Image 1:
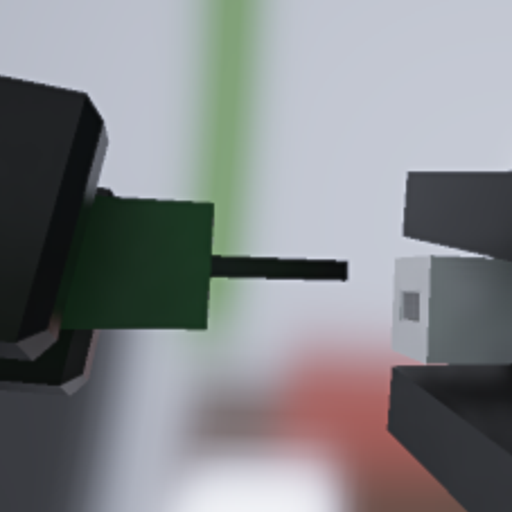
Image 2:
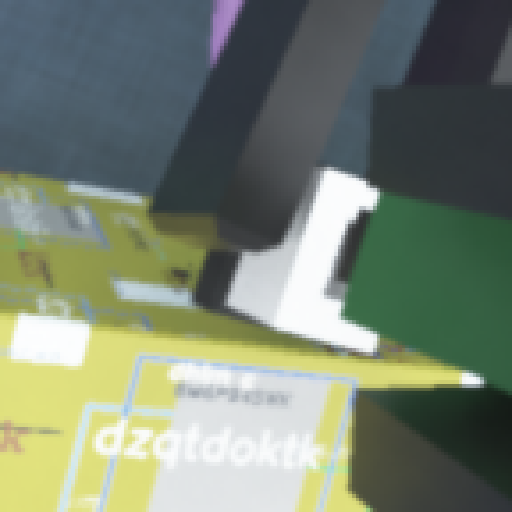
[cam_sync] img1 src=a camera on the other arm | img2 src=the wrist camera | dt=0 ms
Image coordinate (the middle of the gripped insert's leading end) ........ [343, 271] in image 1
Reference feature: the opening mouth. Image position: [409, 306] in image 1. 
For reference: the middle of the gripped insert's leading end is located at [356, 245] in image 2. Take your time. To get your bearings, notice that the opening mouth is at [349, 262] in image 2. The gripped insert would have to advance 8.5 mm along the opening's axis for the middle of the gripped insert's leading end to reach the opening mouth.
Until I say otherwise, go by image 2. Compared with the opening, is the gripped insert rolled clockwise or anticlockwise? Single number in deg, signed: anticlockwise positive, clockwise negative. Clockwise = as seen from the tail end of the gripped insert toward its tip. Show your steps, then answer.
Across its tip, its midline runs from [344, 282] to [368, 209]
Matched to the opening, that would run from [343, 282] to [368, 209]
So it's rolled about 0°
=> 0
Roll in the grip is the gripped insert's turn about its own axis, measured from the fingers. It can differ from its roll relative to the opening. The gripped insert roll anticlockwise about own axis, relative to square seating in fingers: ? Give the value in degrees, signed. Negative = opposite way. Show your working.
Across its tip, its midline runs from [344, 282] to [368, 209]
Square in the fingers, that would run from [353, 284] to [358, 207]
So it's rolled about 16° clockwise
=> -16
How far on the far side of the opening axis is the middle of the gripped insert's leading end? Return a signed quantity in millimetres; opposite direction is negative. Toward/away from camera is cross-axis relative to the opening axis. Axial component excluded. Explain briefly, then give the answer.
Image 2: tip at [356, 245], opening at [349, 262]
Image 1: tip at [343, 271], opening at [409, 306]
Let g be the gap along the axis, d the offset away from image 2's camera, and s the offset downward in image 2
s ≈ -1.8 mm
In image 2 it looks 0.1 mm out along the axis: 0.43 g + 0.9 d + 0.01 s = 0.1
In image 1 it looks 7.7 mm out along the axis: 0.97 g + 0.25 s = 7.7
Solving: g = 8.4 mm, d = -3.9 mm
=> -3.9
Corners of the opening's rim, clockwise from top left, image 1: [401, 291], [419, 293], [418, 322], [400, 318]
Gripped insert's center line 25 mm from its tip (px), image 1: [101, 262]
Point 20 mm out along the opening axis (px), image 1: [235, 303]
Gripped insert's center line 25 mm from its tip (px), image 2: [480, 282]
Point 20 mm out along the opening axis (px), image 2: [437, 289]
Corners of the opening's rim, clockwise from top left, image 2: [349, 218], [376, 227], [350, 305], [323, 297]
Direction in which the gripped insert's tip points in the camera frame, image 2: [-0.54, -0.05, 0.84]
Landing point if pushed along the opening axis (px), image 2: [322, 236]
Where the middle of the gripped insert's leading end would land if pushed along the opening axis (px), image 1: [414, 273]
